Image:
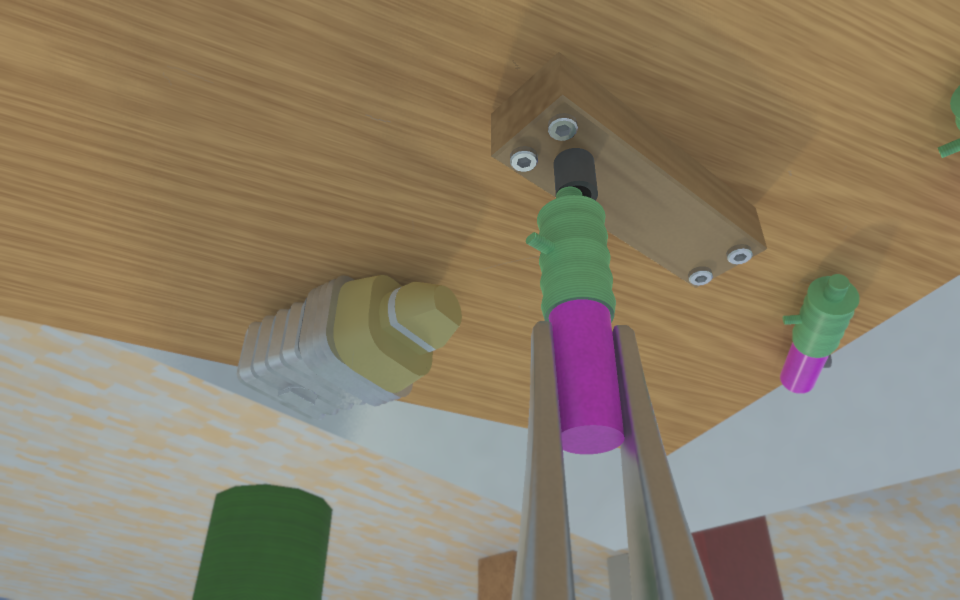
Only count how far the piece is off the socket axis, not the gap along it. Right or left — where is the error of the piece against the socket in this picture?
Left

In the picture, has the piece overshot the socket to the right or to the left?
It has overshot to the left.

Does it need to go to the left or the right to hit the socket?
right
